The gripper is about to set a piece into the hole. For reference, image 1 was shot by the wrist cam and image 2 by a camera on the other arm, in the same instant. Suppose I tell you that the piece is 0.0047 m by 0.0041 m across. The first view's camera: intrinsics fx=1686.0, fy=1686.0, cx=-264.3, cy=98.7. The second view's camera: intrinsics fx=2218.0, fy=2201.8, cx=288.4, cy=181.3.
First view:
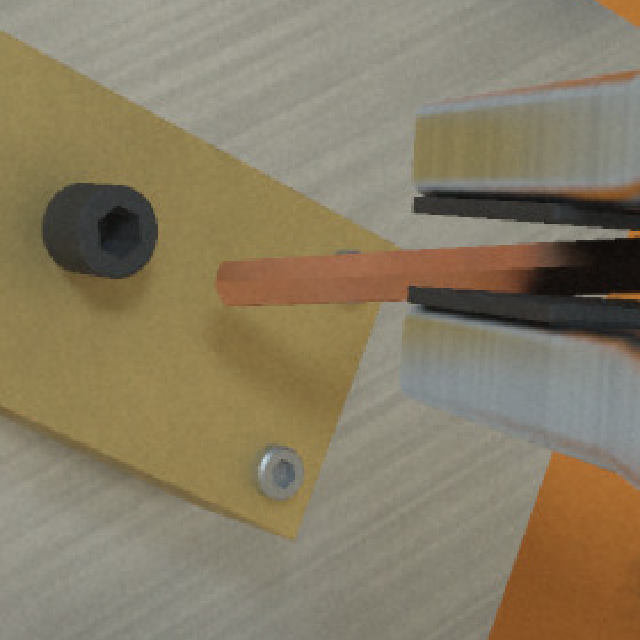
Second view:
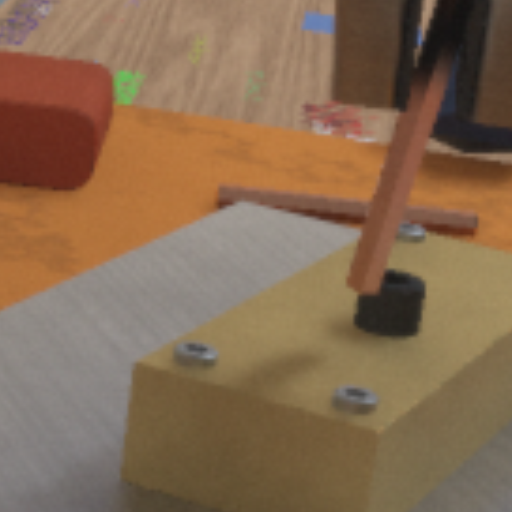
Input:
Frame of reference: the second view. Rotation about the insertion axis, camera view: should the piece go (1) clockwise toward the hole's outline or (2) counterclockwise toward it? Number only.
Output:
1
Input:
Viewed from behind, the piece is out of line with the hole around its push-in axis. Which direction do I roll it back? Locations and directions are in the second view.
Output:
Clockwise
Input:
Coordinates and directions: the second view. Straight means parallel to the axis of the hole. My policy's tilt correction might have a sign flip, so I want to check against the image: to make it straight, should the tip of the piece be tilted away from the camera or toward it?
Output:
The tip should be tilted toward the camera.
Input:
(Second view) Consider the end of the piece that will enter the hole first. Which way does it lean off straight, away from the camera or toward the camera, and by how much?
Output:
Away from the camera, 17.3°
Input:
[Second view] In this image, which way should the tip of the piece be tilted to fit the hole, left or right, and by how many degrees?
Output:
Right, 8.1 degrees
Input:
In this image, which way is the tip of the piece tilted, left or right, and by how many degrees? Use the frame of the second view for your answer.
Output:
Left, 8.1 degrees
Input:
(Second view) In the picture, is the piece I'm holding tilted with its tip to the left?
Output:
Yes
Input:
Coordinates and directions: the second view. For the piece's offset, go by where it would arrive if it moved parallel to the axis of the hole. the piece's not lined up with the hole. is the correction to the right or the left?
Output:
to the right
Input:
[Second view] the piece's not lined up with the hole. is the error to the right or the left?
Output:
to the left
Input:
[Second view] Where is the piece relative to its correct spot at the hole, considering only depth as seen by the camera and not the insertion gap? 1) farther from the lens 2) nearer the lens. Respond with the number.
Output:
2
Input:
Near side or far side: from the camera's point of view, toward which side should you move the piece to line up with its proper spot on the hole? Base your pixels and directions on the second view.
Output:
Far side
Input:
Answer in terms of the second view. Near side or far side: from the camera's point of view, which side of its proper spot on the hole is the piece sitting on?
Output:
Near side
